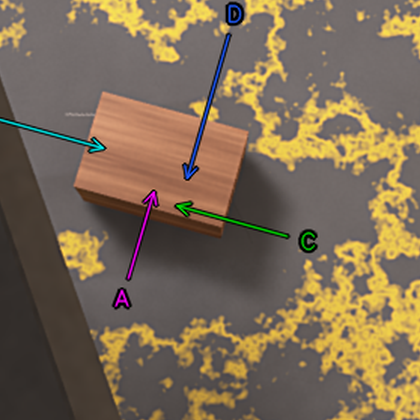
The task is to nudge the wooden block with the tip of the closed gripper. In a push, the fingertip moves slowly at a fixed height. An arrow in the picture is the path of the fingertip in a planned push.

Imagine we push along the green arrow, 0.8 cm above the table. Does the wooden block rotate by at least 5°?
Yes.
